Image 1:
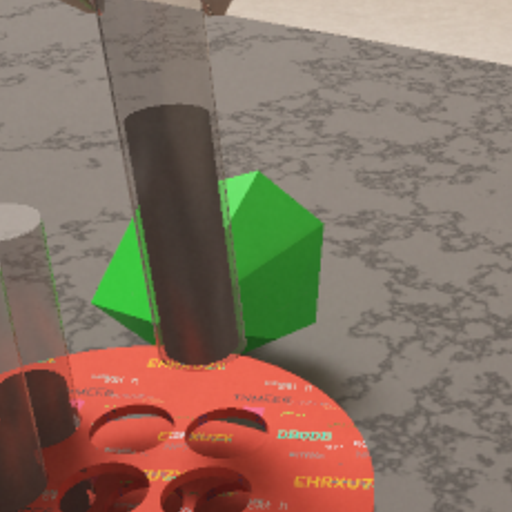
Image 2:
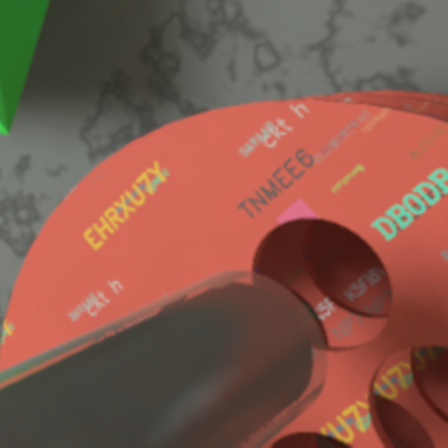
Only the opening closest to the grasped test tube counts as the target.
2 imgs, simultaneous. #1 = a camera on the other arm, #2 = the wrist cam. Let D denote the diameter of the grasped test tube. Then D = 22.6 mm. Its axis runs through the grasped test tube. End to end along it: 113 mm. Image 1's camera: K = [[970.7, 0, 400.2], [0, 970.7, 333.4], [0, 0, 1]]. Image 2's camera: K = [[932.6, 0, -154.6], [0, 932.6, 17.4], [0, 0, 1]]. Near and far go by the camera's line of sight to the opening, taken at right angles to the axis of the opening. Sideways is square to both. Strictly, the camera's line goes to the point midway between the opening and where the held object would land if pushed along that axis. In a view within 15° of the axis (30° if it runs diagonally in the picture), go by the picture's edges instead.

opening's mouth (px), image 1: (226, 432)
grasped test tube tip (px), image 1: (202, 350)
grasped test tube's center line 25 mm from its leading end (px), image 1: (189, 265)
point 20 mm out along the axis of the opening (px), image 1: (221, 372)
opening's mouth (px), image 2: (318, 283)
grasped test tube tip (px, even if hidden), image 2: (252, 342)
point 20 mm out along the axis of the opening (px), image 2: (277, 306)
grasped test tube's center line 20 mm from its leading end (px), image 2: (193, 378)
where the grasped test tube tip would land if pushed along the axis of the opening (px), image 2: (312, 306)
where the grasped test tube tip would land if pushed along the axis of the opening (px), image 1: (211, 436)
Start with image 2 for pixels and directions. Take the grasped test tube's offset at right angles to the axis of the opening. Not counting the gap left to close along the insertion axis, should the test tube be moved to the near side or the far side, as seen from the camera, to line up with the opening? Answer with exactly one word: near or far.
near
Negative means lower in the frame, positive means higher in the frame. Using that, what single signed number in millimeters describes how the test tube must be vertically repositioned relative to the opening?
+3 mm
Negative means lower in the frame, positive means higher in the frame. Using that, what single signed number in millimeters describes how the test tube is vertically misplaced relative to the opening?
-3 mm
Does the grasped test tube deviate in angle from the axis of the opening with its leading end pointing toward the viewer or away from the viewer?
toward
